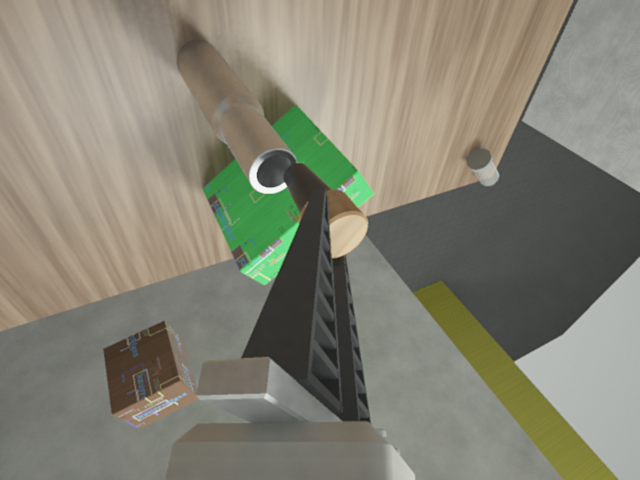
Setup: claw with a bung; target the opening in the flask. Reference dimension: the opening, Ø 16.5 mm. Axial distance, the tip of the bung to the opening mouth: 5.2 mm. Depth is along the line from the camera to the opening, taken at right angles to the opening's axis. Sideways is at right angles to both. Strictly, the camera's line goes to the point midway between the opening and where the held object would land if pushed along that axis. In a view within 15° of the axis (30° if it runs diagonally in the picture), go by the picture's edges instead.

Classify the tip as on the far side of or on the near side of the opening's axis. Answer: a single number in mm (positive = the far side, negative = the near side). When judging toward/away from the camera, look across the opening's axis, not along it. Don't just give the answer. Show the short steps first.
Tip at [296, 175], opening at [274, 172]
Gap along the axis ≈ 5.2 mm
Pushed straight in, it lands at [291, 168]
Its miss has a component of 7.0 px to the far side
Scale that way ≈ 1.82 px/mm
Offset = 7.0 / 1.82 = 3.8 mm
=> 3.8
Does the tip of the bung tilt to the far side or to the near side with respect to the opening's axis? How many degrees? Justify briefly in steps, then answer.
Tip at [296, 175]
30 mm back along its center line: [328, 218]
If it were straight, that would be at [328, 218]
The difference has a component of 0.0 px to the near side
At about 1.7 px/mm, that's 0.0 / 1.7 = 0.0 mm
Its rear end leans asin(0.0 / 30) = 0° that way
=> 0°
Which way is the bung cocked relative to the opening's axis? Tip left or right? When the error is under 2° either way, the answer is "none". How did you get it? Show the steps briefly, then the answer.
Tip at [296, 175]
30 mm back along its center line: [328, 218]
If it were straight, that would be at [328, 218]
The difference has a component of 0.0 px left
At about 2.66 px/mm, that's 0.0 / 2.66 = 0.0 mm
Its rear end leans asin(0.0 / 30) = 0° that way
=> none
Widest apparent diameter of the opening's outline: 39 px
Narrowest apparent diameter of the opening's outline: 30 px
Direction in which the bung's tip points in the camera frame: [-0.45, -0.67, 0.60]
